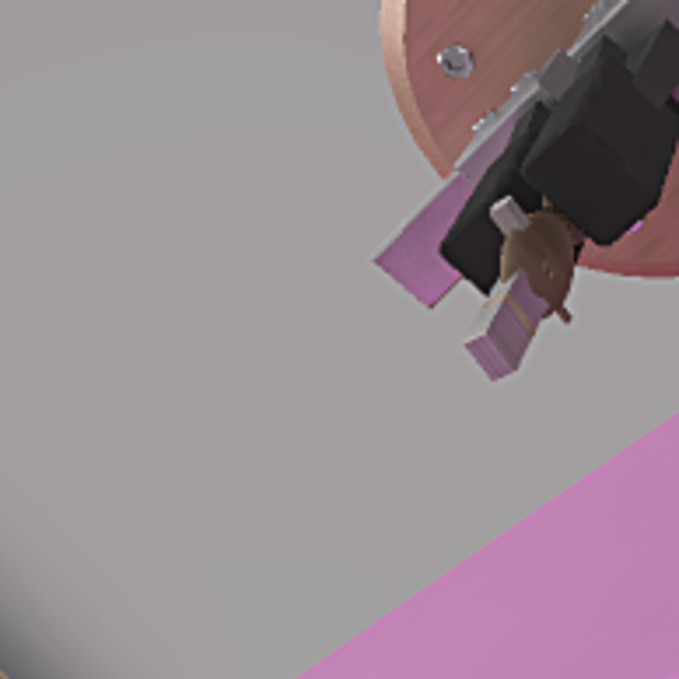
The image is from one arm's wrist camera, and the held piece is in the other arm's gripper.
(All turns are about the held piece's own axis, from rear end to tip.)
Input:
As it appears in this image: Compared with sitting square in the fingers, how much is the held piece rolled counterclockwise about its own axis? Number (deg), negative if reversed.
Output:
-13.5
